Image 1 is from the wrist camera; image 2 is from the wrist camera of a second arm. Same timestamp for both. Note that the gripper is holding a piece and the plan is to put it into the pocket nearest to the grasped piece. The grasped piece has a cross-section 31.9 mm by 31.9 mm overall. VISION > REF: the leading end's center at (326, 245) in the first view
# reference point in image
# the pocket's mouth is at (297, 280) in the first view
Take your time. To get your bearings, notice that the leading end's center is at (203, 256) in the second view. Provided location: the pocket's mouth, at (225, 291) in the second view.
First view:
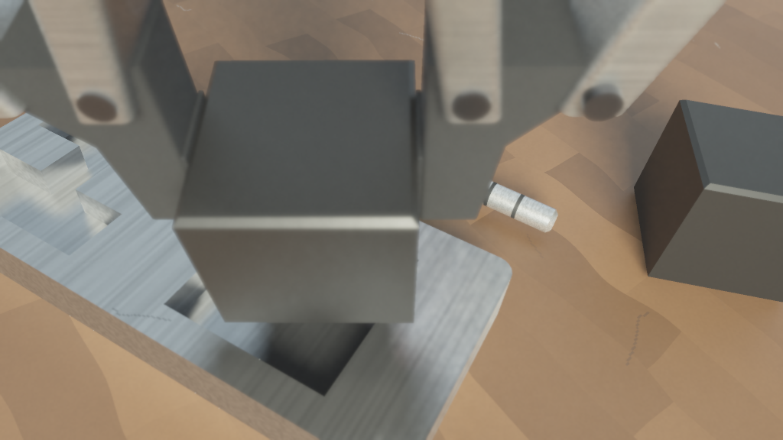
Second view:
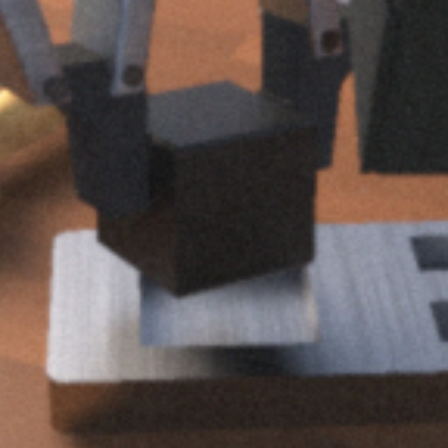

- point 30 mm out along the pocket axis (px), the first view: (292, 167)
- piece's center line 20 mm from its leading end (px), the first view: (313, 178)
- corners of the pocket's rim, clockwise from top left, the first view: (163, 304), (277, 193), (419, 259), (324, 396)
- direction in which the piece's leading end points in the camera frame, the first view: [0.01, 0.57, 0.82]
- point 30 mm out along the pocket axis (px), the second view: (227, 167)
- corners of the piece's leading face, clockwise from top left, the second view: (103, 246), (226, 217), (307, 265), (178, 300)
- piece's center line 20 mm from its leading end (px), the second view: (203, 163)
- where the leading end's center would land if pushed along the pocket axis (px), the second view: (203, 300)
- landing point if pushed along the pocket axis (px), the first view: (325, 281)
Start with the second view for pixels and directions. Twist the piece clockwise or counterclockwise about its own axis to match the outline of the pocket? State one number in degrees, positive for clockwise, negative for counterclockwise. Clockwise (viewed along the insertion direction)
29
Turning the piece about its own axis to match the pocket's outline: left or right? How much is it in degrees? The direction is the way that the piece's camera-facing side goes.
29° left
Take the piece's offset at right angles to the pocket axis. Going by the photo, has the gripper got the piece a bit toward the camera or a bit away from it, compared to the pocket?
A bit toward the camera, 3.1 mm.
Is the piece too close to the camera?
Yes.
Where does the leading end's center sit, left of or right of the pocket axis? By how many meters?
0.0045 m left
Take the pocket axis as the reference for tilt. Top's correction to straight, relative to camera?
11° toward the camera.
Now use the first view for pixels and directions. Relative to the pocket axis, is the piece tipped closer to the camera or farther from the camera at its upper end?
closer
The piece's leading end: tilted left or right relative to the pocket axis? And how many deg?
6° right
